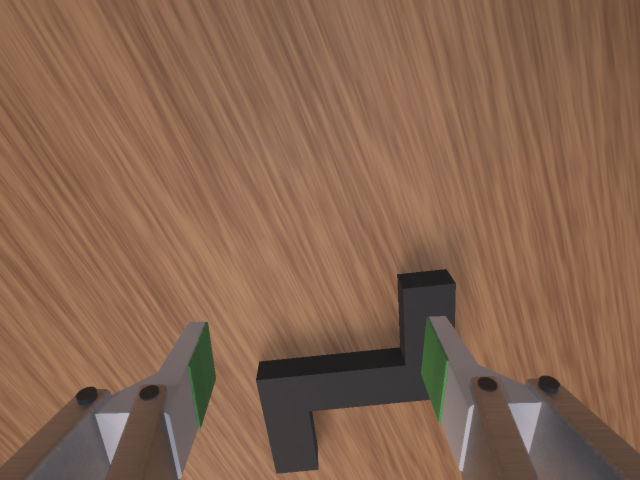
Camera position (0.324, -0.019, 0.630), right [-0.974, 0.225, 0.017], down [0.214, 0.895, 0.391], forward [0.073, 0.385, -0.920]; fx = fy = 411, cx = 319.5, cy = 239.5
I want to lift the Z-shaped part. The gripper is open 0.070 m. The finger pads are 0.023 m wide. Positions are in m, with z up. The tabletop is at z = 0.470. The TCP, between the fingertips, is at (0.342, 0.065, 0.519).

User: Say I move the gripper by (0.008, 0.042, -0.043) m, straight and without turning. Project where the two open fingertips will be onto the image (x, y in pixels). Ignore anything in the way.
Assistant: (246, 366) and (395, 363)

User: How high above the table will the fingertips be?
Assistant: 0.005 m

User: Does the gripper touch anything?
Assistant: Yes

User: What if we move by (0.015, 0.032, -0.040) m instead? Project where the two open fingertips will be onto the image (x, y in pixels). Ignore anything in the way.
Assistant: (223, 356) and (378, 352)

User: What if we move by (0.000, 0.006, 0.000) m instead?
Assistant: (218, 365) and (425, 360)

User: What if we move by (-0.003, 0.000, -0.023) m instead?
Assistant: (234, 311) and (417, 307)
